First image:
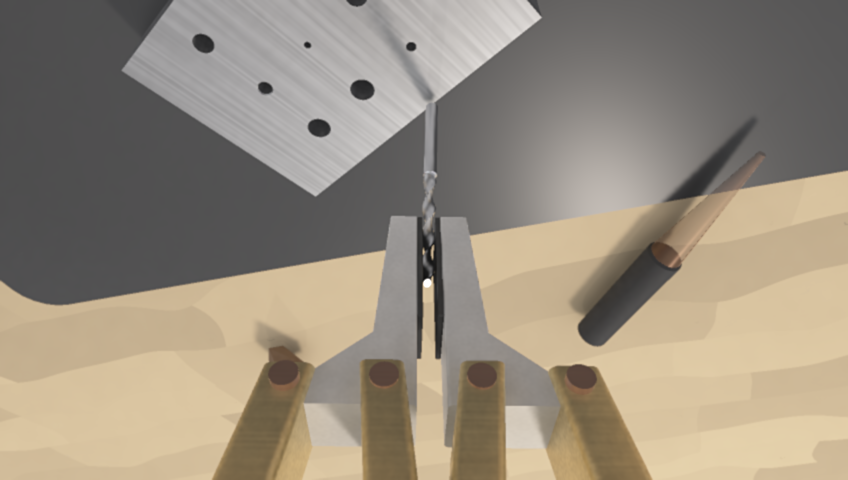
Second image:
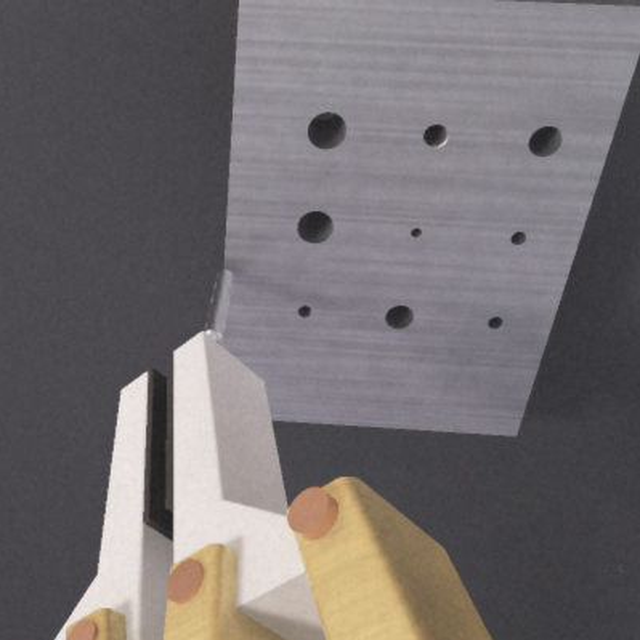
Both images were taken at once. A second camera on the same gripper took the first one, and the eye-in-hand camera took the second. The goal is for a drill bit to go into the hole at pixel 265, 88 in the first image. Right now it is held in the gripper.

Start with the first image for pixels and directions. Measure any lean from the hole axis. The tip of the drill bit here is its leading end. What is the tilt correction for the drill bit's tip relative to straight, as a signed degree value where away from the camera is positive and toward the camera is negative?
+6°

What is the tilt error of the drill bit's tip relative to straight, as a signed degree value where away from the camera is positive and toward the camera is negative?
-6°

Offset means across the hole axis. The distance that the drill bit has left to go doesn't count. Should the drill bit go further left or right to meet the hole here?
left
